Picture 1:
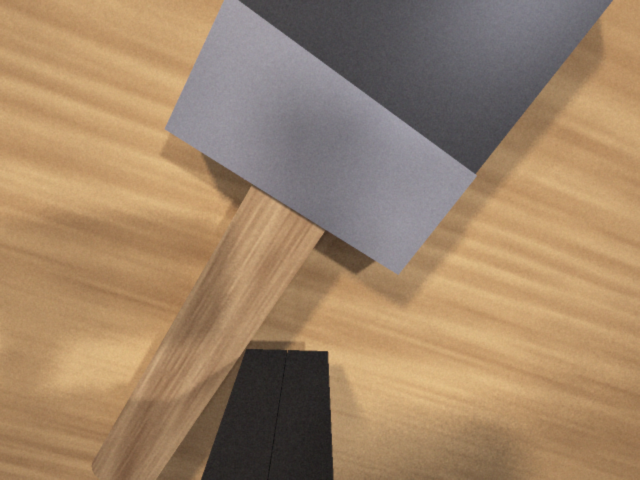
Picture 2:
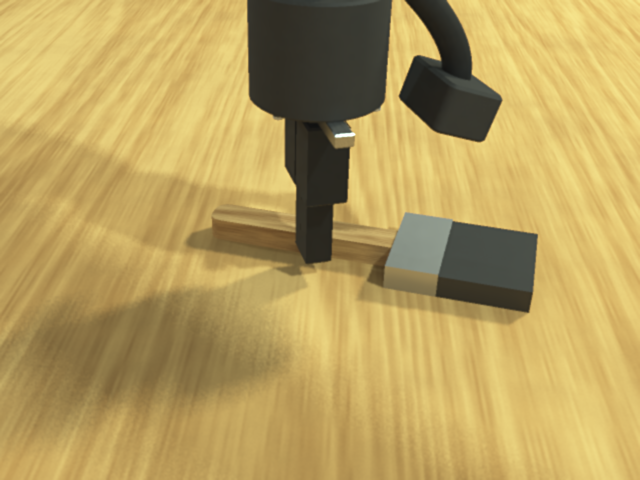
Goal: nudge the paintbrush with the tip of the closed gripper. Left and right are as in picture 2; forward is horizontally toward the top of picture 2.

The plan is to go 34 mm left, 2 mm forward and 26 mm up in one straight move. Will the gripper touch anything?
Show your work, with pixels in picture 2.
Path of the gripper's tip: (313, 254) to (244, 205)
Height above the table: 9 mm to 35 mm
Nothing is in the way.
Answer: No
